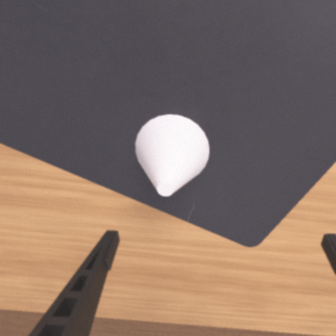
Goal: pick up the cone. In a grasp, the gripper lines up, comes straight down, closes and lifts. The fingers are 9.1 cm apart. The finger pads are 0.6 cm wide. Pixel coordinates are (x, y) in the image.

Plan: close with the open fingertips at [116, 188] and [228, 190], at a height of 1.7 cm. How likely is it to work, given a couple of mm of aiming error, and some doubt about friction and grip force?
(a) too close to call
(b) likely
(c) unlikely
c
